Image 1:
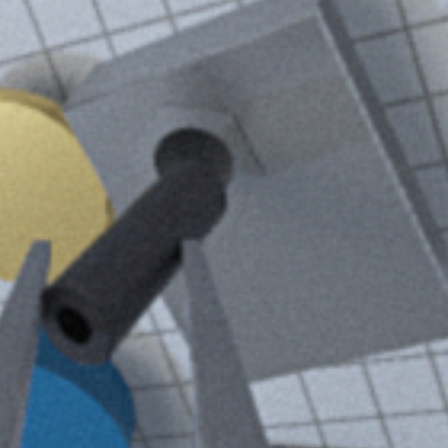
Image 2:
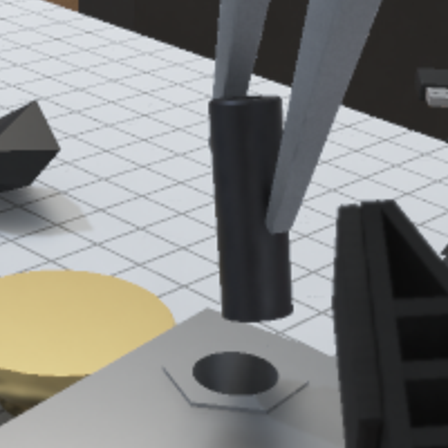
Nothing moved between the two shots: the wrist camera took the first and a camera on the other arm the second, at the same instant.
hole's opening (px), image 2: (235, 373)
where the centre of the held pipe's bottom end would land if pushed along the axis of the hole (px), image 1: (206, 156)
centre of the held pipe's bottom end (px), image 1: (195, 193)
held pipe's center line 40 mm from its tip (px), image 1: (99, 297)
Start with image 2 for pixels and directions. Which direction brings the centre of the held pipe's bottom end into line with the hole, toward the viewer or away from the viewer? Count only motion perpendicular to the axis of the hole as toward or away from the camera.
away
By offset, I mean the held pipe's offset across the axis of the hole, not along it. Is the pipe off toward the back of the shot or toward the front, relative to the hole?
Toward the front
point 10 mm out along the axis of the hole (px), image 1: (186, 185)
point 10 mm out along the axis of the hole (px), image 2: (238, 335)
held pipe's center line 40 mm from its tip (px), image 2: (247, 136)
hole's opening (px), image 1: (193, 164)
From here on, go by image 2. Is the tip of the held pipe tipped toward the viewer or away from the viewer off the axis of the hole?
toward
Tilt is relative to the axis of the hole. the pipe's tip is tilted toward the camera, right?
yes
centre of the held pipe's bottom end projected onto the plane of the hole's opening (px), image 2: (252, 377)
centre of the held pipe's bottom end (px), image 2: (257, 313)
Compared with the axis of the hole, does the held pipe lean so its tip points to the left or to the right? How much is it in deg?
right, 8°
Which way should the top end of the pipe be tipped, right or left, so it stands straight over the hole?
It should be tipped right.
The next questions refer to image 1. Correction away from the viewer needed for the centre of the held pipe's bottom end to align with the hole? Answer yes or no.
yes
